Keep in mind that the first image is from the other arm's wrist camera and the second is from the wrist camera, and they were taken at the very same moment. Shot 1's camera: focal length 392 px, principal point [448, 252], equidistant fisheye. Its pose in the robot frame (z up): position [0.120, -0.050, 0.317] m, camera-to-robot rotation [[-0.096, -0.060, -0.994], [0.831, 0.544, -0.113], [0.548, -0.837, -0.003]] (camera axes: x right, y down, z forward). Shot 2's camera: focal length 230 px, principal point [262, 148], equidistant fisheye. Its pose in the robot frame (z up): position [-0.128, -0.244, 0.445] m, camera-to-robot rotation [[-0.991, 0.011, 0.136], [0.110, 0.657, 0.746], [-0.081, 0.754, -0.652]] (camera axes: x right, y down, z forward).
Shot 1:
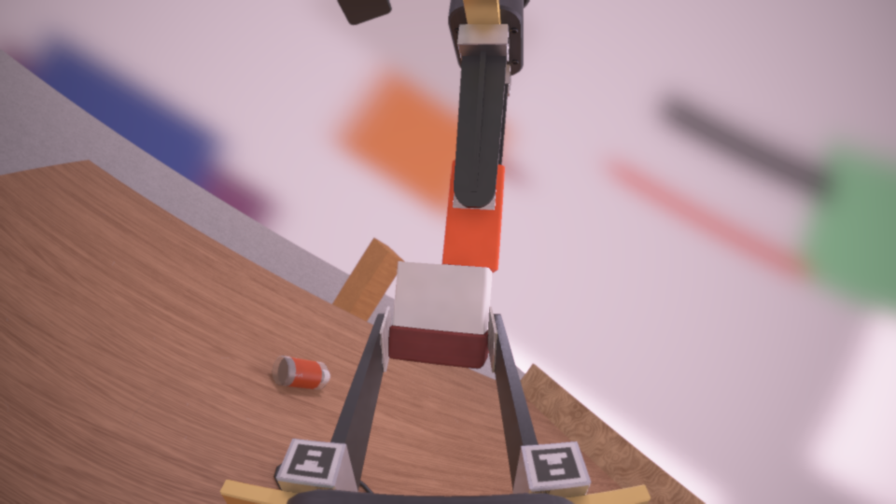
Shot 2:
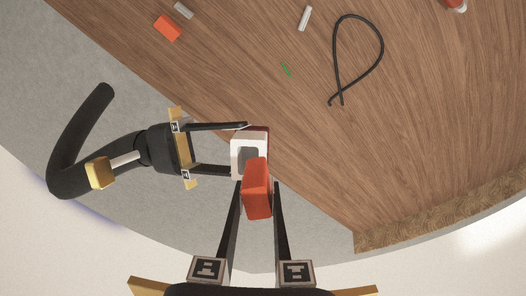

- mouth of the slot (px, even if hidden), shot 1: [447, 267]
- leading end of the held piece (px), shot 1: [469, 269]
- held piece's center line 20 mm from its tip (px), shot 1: [472, 233]
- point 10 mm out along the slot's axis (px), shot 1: [449, 248]
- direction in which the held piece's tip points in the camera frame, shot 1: [-0.09, 0.98, -0.16]
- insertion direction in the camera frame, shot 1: [-0.08, 0.99, -0.11]
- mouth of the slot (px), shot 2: [247, 161]
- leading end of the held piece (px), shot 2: [258, 171]
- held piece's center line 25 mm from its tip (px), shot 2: [257, 183]
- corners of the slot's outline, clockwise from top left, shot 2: [237, 146], [258, 146], [258, 175], [237, 174]
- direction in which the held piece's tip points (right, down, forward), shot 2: [0.01, -0.34, 0.94]
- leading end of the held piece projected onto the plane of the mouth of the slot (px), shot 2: [258, 170]
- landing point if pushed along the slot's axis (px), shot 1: [468, 270]
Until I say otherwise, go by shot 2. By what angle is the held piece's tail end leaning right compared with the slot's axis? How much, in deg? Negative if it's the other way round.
3
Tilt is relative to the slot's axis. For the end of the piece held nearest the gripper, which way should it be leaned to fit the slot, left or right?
left
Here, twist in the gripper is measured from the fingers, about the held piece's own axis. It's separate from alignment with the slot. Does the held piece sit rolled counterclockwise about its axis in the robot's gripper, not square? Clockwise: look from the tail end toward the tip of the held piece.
yes
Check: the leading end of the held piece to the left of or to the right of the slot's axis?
right
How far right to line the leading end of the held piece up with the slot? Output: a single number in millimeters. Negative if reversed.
-12.6
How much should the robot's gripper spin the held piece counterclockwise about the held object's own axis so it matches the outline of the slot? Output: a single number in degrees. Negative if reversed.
-12
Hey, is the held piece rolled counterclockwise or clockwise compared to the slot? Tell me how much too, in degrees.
12° counterclockwise
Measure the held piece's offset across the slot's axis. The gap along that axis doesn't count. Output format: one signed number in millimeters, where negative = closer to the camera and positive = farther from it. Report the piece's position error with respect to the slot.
7.3
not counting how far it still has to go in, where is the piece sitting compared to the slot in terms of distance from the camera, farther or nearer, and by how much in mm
farther, 7.3 mm
